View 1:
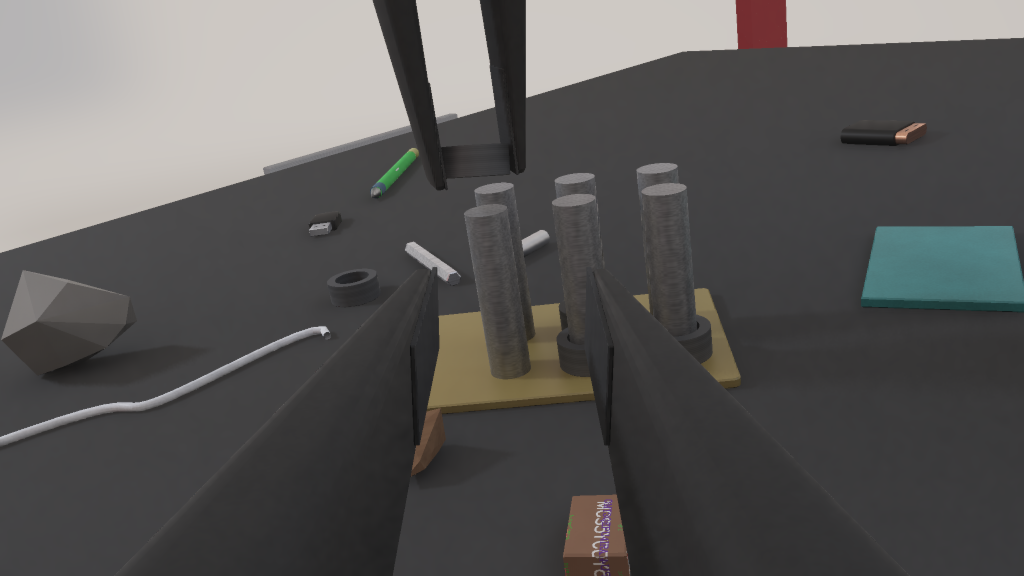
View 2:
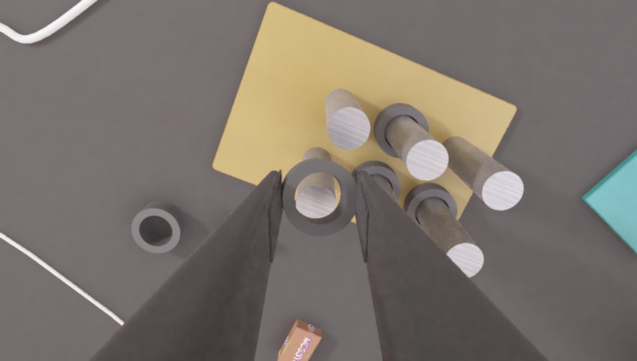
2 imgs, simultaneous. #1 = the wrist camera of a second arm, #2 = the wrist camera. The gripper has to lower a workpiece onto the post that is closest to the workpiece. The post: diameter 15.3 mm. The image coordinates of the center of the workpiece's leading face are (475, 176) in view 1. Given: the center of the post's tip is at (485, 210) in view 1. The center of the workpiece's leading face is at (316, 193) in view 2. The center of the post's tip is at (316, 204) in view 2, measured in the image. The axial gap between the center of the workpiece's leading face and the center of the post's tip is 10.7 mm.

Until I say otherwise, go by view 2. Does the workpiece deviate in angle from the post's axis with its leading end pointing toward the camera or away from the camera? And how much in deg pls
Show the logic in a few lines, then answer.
Leading end at (316, 193)
10 mm back along its center line: (320, 198)
If it were straight, that would be at (316, 203)
The difference has a component of 5.6 px toward the camera
At about 2.88 px/mm, that's 5.6 / 2.88 = 1.9 mm
Its rear end leans asin(1.9 / 10) = 11° that way, so its leading end points away from the camera
Answer: Away, 11°
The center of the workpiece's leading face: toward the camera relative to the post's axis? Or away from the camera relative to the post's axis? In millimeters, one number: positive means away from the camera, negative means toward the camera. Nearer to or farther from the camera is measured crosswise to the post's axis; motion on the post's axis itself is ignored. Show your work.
View 2: leading end at (316, 193), post at (316, 204)
View 1: leading end at (475, 176), post at (485, 210)
Let g be the gap along the axis, d the offset away from view 2's camera, and s the offset to the right in view 2
s ≈ 0.0 mm
In view 2 it looks -3.8 mm out along the axis: 0.35 g + 0.94 d = -3.8
In view 1 it looks 12.4 mm out along the axis: 0.97 g - 0.25 d + 0.06 s = 12.4
Solving: g = 10.7 mm, d = -8.0 mm
Answer: -8.0
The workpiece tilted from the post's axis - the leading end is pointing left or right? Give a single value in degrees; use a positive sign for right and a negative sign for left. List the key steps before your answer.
Leading end at (316, 193)
10 mm back along its center line: (320, 198)
If it were straight, that would be at (316, 203)
The difference has a component of 4.3 px right
At about 3.05 px/mm, that's 4.3 / 3.05 = 1.4 mm
Its rear end leans asin(1.4 / 10) = 8° that way, so its leading end points left
Answer: -8
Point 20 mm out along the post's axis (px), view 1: (476, 155)
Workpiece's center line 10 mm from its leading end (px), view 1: (473, 148)
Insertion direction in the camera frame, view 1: [0.14, 0.93, 0.35]
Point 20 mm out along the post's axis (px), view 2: (315, 225)
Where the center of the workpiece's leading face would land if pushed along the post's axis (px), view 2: (316, 184)
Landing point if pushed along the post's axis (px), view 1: (479, 205)
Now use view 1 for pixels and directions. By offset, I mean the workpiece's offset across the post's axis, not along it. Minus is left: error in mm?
-1.7 mm
